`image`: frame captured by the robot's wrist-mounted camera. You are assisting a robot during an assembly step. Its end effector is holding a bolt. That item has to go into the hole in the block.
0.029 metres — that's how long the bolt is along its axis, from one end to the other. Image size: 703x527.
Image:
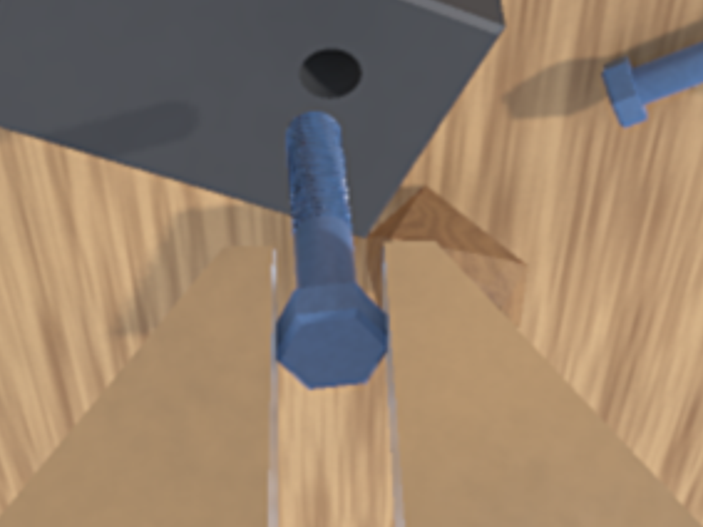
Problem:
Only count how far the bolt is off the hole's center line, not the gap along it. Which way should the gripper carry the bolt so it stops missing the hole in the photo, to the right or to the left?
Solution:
It should carry it to the right.
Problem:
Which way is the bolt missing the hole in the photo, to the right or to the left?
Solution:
It's missing it to the left.
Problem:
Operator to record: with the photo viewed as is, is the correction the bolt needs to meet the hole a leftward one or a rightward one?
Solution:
Rightward
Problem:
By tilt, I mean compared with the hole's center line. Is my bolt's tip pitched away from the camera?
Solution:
Yes.
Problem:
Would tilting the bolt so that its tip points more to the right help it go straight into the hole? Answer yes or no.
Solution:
yes
